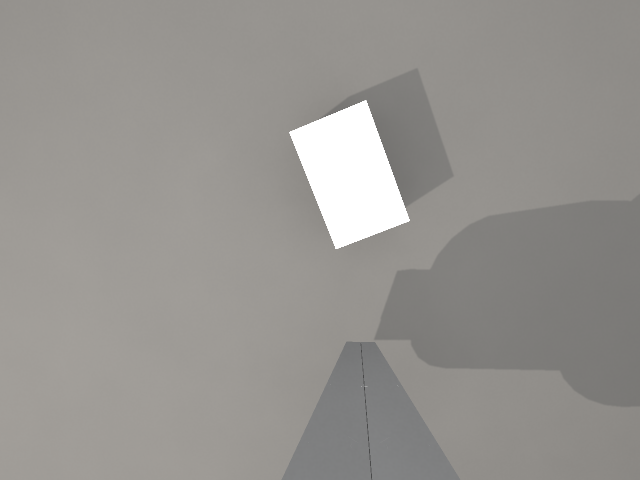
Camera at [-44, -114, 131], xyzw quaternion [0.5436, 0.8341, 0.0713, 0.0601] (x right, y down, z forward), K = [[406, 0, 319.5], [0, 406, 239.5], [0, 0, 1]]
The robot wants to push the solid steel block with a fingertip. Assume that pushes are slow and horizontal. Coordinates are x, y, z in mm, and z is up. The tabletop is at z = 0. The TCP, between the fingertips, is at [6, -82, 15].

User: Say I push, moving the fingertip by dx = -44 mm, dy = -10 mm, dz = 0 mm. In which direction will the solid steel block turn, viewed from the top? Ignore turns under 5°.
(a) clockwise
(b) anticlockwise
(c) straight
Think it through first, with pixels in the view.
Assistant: The push goes from [359, 356] to [391, 213].
In the view, it goes mostly up.
The center of mass is at [348, 176].
The push's line passes right of the center of mass.
Pushing up, right of the center of mass, turns it counterclockwise.
Answer: b
